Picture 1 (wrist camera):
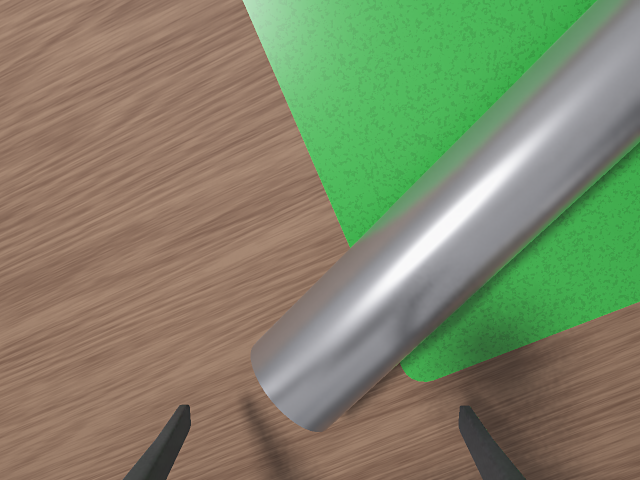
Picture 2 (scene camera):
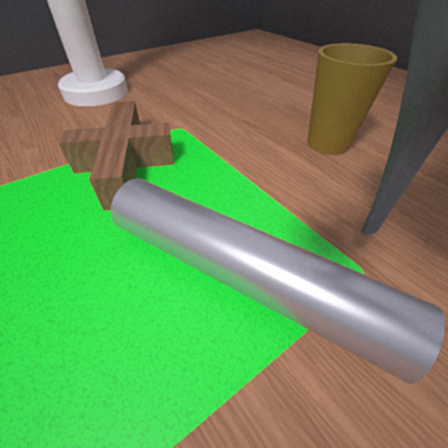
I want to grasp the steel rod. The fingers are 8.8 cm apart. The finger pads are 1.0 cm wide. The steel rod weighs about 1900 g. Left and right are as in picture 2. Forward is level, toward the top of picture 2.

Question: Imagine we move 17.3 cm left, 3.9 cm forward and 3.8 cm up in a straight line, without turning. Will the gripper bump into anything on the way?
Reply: No
